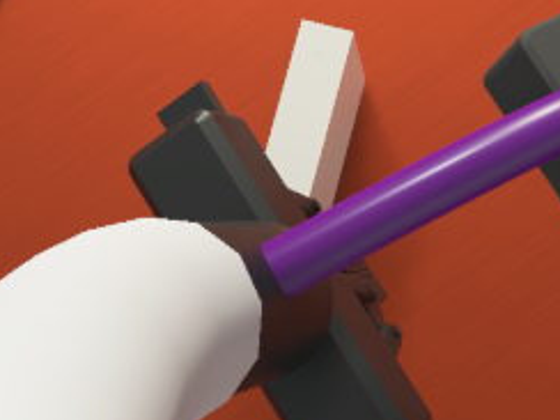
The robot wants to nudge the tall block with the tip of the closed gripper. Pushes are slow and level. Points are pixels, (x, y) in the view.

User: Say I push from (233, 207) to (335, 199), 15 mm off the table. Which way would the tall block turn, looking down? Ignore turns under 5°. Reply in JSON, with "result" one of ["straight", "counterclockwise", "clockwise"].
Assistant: {"result": "counterclockwise"}
